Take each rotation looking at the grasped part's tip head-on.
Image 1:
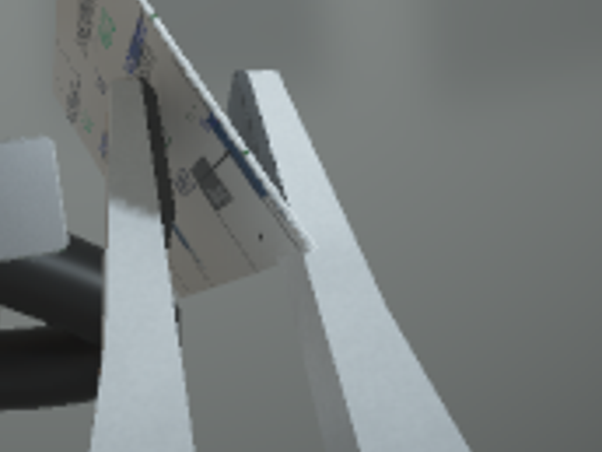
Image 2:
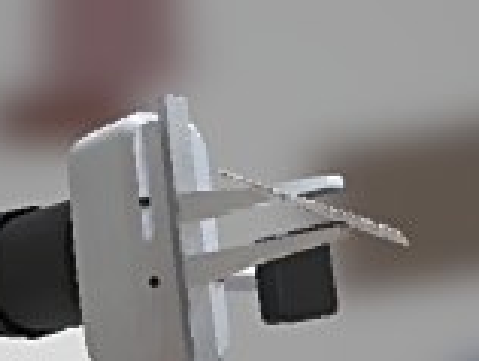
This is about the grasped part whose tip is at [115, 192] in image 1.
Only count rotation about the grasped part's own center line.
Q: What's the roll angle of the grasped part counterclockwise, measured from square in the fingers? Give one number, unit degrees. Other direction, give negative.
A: -28
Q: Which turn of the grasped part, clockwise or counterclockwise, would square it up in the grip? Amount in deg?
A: counterclockwise, 28°
